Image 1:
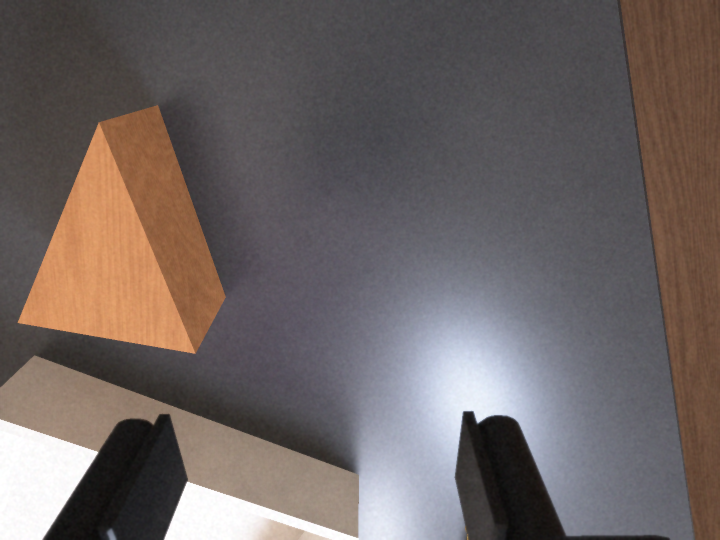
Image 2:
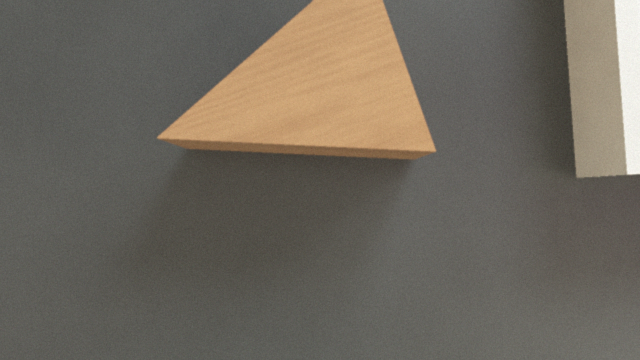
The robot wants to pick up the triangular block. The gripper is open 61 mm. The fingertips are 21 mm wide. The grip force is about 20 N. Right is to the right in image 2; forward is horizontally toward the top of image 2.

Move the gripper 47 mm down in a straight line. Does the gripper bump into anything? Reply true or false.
false
